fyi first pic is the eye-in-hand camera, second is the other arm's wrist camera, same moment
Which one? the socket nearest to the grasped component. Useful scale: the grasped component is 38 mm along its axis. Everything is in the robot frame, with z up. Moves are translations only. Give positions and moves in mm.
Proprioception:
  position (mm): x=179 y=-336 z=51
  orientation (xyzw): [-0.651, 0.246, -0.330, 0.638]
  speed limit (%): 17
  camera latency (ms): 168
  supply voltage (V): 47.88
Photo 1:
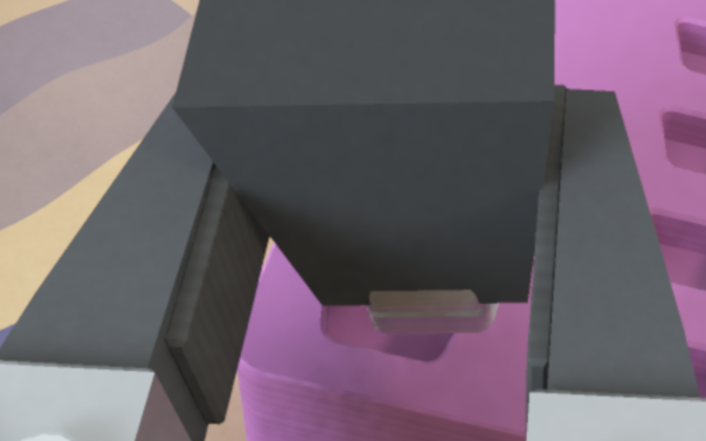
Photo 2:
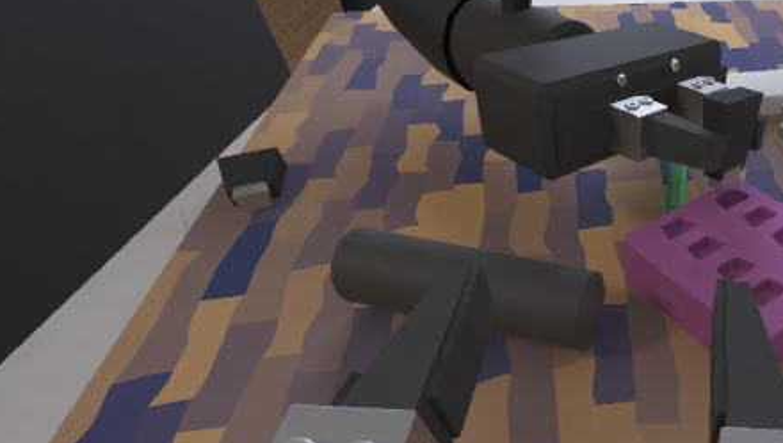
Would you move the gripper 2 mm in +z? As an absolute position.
x=179 y=-336 z=53
